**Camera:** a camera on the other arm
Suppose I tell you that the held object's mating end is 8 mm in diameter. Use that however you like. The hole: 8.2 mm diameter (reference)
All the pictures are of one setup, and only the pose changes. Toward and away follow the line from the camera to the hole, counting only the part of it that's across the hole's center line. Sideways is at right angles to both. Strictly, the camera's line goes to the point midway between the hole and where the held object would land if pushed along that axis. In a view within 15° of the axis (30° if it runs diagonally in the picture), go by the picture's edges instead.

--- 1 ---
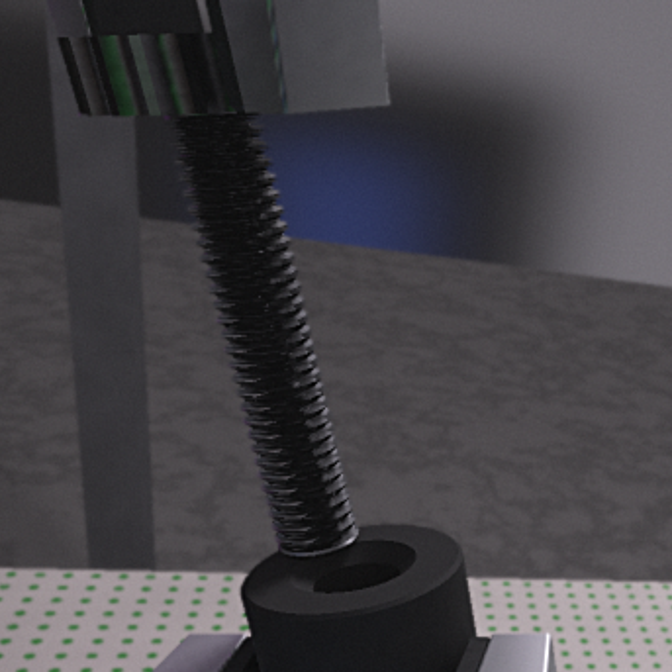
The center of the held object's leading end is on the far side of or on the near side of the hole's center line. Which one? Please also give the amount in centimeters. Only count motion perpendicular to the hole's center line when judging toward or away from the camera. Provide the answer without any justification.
0.67 cm to the far side
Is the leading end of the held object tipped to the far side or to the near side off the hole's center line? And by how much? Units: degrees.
1 deg to the far side
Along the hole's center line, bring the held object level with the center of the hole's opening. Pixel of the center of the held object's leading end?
(320, 545)

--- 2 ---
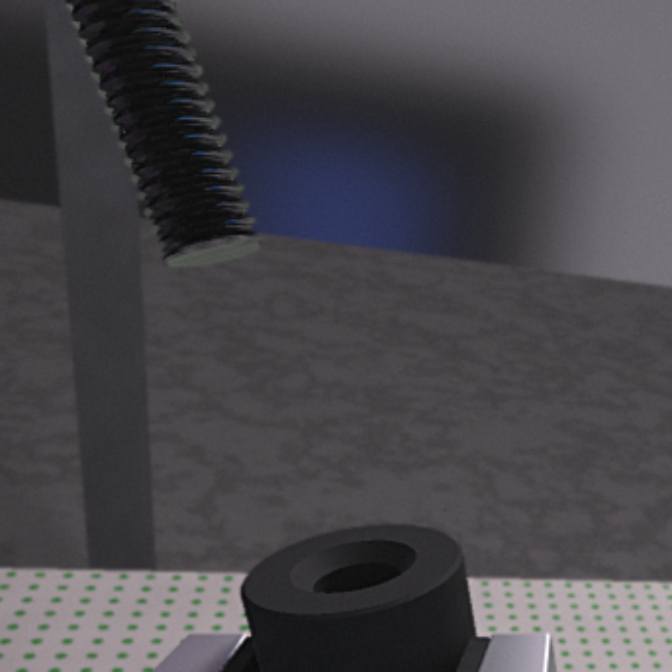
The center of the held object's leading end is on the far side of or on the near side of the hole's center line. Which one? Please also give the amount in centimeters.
0.07 cm to the near side
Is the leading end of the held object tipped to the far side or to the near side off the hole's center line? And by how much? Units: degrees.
19 deg to the near side
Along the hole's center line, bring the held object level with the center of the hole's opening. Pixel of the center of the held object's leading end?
(293, 580)

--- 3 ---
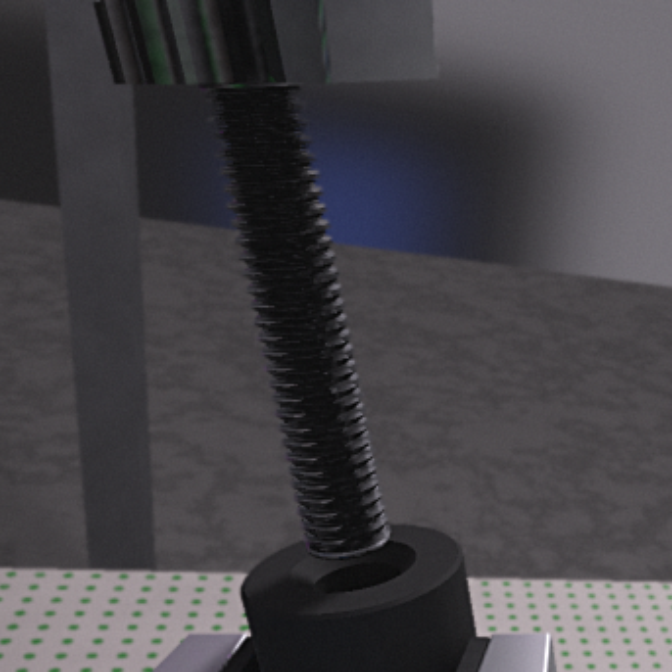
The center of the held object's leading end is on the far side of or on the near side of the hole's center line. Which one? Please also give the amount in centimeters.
0.00 cm
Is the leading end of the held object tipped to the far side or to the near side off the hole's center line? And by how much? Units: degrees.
0 deg
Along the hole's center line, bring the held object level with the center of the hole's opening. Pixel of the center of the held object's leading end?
(354, 565)

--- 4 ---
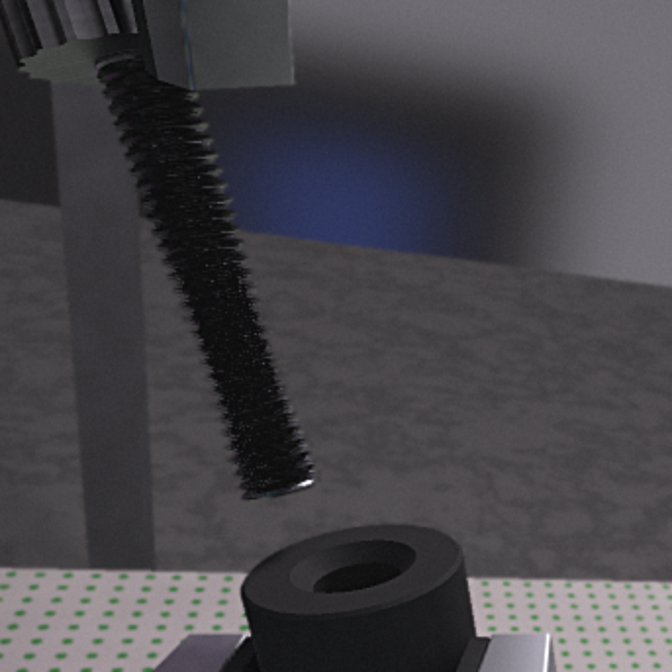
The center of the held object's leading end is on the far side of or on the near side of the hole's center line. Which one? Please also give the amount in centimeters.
1.02 cm to the far side
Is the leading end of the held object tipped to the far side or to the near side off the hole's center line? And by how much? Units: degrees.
13 deg to the near side
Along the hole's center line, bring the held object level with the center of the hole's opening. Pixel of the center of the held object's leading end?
(293, 537)

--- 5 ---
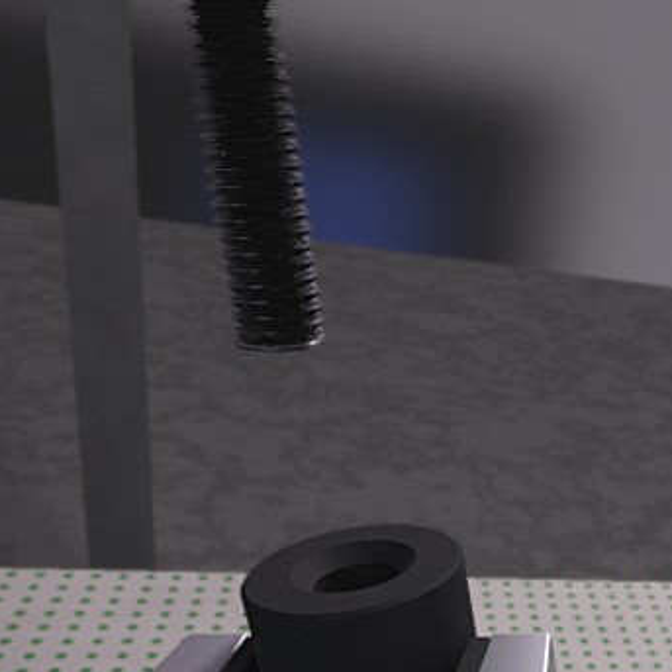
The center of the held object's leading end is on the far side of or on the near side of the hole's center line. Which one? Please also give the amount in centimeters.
0.47 cm to the far side
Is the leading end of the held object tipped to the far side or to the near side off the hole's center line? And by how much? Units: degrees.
2 deg to the far side
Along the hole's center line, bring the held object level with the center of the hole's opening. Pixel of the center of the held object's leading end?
(328, 551)

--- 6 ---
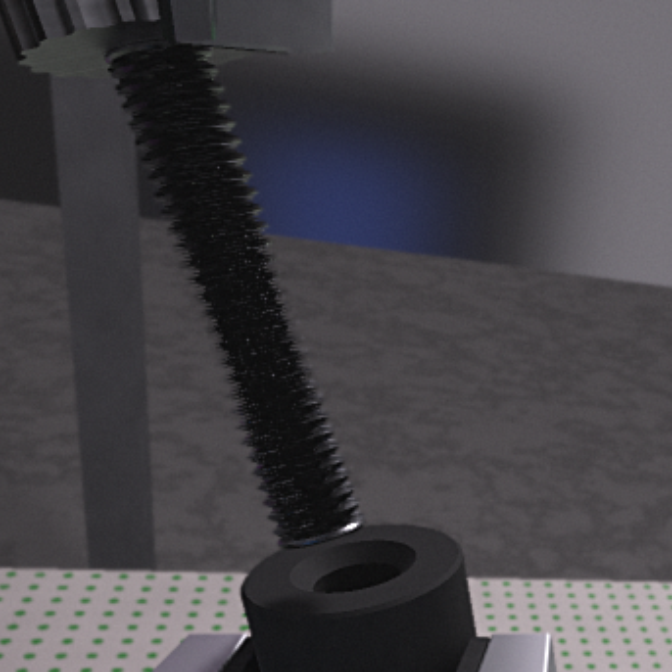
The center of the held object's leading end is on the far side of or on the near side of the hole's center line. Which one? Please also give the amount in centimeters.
0.51 cm to the near side
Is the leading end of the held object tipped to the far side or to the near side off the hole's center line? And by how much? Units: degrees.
12 deg to the near side
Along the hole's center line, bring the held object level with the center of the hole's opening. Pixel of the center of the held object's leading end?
(335, 591)

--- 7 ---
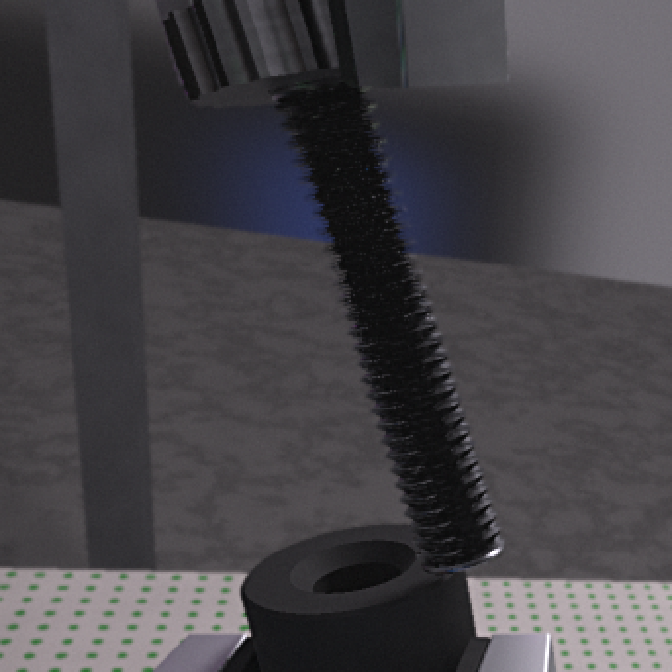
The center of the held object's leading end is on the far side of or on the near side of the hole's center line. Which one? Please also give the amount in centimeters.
0.86 cm to the near side
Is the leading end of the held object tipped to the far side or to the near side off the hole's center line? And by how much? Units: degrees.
7 deg to the near side
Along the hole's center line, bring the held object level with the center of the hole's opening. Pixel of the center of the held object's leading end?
(468, 582)

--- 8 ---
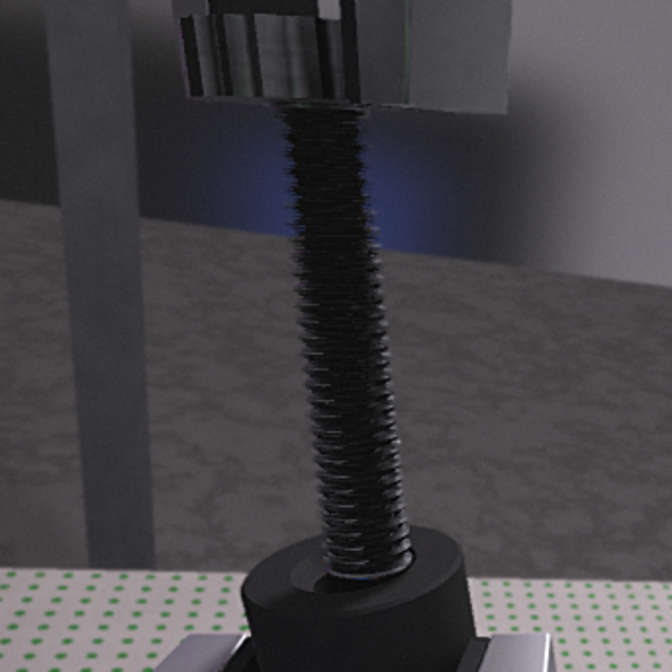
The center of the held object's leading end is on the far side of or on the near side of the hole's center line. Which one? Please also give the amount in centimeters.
0.26 cm to the near side
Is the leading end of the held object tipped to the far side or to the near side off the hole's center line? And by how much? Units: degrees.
4 deg to the near side
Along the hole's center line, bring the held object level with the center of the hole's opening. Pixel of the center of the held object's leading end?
(370, 573)
